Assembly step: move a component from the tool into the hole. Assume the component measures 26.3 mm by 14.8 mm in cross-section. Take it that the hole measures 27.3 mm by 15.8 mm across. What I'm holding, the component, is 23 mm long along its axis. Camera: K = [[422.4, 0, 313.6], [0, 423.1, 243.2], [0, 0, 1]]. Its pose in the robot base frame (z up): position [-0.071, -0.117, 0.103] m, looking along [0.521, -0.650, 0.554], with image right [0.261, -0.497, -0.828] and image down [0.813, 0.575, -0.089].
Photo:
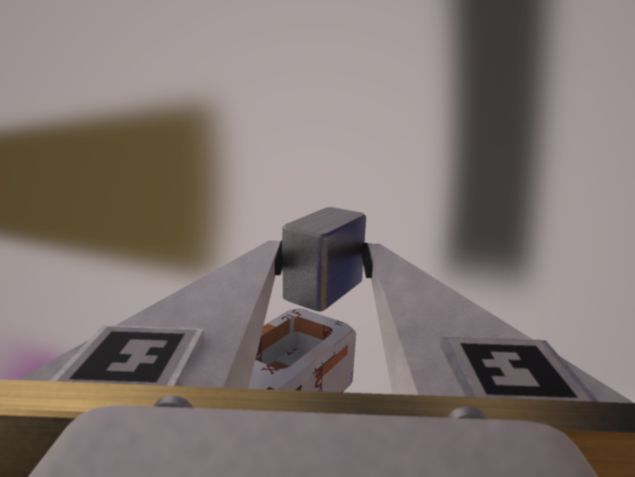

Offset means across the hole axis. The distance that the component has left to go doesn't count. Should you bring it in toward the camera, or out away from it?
In toward the camera
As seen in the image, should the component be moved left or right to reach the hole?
Left
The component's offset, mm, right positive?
9.7 mm
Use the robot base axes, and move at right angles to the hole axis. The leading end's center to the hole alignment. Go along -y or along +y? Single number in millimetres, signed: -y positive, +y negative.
-14.5
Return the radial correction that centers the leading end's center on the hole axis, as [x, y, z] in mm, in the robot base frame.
[-6.1, 14.5, 1.1]
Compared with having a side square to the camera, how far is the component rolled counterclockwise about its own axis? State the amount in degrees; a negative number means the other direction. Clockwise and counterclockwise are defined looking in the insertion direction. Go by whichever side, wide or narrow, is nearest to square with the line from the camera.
-31
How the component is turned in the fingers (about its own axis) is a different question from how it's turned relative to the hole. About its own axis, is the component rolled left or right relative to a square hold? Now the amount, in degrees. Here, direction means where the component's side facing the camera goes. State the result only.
Left, 31°
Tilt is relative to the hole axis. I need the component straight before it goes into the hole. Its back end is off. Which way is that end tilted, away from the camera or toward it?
Toward the camera.
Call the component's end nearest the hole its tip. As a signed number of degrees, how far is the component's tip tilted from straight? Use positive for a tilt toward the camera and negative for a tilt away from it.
-3°
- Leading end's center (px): (324, 290)
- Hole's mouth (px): (289, 339)
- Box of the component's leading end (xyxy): [282, 271, 361, 312]
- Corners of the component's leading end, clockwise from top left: (282, 299), (326, 271), (361, 281), (321, 312)
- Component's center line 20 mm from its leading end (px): (326, 228)
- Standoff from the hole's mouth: 10.5 mm
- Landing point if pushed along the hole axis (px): (322, 320)
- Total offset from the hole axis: 15.8 mm
